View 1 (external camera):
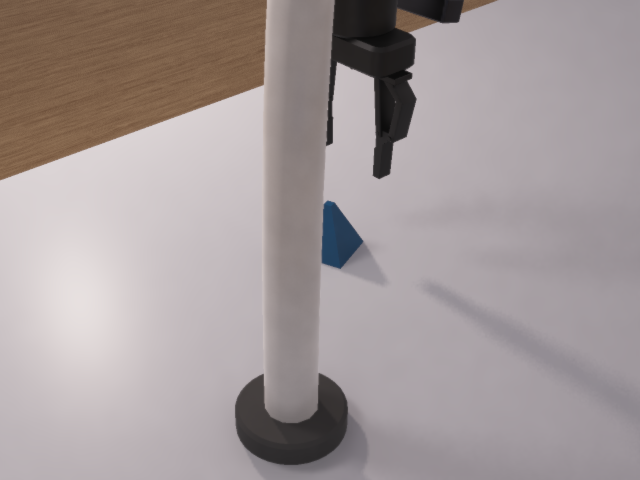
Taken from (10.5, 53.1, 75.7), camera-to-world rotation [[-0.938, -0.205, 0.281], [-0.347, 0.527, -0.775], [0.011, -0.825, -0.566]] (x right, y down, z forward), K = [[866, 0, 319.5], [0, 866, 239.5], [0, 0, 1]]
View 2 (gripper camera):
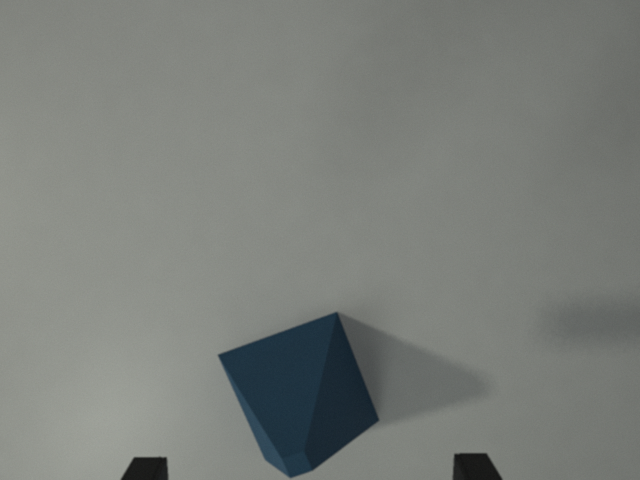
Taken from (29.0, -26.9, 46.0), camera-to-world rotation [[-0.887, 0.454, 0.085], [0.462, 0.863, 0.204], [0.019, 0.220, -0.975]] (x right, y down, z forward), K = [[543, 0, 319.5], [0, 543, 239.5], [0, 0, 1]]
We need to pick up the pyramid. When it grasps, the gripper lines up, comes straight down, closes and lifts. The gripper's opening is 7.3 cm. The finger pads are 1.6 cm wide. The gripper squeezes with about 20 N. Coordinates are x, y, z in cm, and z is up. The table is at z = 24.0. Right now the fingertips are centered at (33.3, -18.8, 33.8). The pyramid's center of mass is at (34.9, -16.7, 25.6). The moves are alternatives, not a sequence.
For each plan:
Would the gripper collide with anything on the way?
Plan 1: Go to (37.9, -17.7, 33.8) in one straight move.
No
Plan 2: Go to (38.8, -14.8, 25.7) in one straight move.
No
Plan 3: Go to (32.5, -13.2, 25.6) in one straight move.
Yes
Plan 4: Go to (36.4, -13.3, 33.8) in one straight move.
No
